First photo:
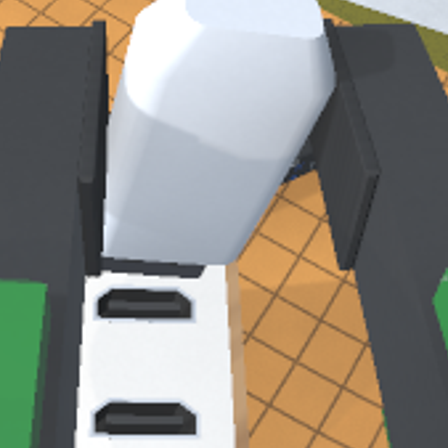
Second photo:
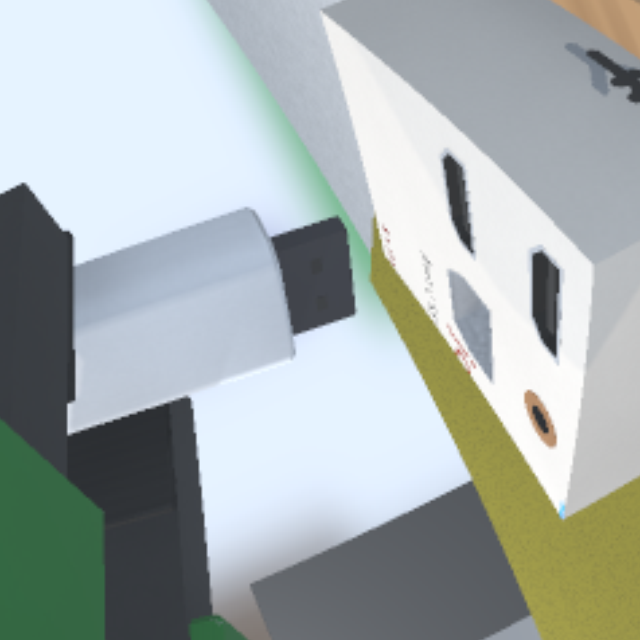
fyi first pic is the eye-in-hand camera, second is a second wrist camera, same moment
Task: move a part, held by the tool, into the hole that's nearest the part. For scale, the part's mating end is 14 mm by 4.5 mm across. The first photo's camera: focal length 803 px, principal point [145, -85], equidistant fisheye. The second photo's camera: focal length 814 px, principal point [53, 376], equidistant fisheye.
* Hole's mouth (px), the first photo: [144, 304]
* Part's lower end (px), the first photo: [148, 262]
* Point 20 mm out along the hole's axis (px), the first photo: [157, 250]
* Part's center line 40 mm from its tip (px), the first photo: [227, 74]
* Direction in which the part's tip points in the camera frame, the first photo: [-0.20, 0.78, 0.59]
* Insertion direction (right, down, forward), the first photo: [-0.08, 0.76, 0.65]
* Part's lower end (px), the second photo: [345, 261]
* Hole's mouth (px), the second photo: [458, 201]
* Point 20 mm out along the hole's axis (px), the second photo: [315, 270]
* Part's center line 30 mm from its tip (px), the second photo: [108, 341]
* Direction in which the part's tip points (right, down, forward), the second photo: [0.94, -0.31, -0.17]
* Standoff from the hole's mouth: 16.1 mm
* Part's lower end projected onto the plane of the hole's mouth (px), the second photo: [458, 206]
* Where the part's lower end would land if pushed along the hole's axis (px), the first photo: [139, 304]
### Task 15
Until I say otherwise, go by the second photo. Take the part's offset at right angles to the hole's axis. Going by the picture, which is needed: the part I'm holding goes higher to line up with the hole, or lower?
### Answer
higher
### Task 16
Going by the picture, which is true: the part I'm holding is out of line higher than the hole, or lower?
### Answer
lower
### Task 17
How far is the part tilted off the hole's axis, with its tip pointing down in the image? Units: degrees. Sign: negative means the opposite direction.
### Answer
7
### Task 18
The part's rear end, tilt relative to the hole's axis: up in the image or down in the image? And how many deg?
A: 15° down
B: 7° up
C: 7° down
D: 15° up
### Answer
B
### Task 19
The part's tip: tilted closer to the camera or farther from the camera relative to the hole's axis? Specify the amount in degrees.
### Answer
Farther, 2°
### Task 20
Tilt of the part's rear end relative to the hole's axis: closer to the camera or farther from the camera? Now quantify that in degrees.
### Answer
Closer, 2°
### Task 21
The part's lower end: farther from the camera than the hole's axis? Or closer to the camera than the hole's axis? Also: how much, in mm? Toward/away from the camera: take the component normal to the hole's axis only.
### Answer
Farther, 0.6 mm
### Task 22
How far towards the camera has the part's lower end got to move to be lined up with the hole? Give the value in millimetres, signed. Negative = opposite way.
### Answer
0.6
